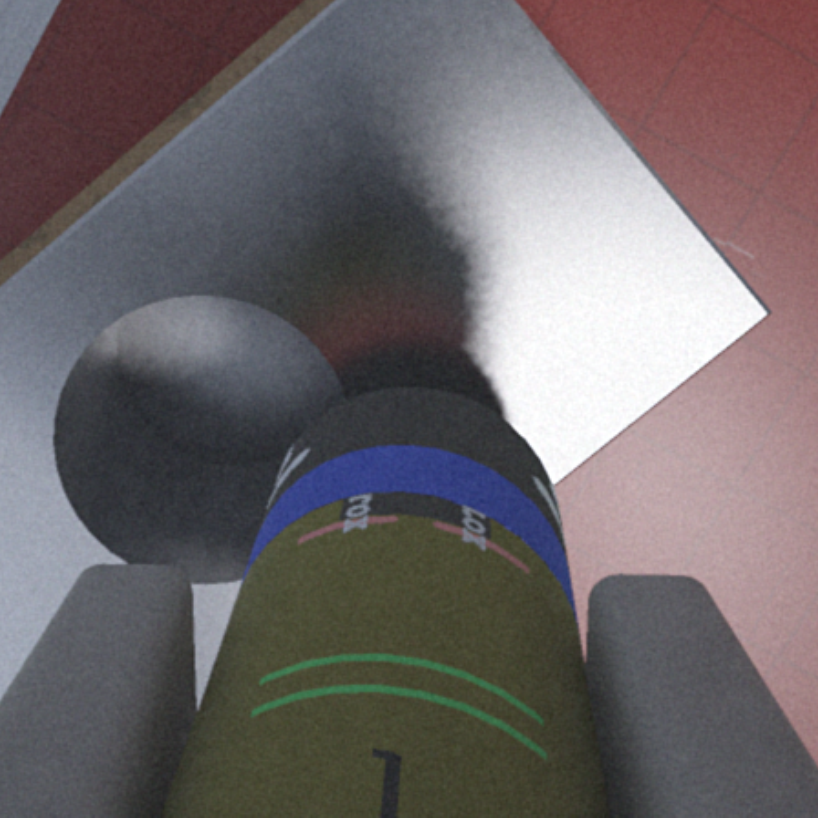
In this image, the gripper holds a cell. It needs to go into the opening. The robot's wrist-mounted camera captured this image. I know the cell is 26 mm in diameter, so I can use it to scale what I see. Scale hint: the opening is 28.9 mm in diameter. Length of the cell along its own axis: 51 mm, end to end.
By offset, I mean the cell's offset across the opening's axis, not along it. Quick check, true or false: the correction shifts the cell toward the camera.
True
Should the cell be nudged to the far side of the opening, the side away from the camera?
No
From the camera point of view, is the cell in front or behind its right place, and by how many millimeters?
Behind, 2.5 mm
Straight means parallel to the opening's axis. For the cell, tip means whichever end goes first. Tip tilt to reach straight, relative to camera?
5° away from the camera.
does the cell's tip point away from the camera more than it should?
no
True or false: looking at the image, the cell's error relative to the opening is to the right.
True
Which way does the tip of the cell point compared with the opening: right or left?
Right
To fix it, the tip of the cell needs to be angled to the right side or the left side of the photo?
It needs to be angled to the left side.
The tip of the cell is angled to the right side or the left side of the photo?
It is angled to the right side.
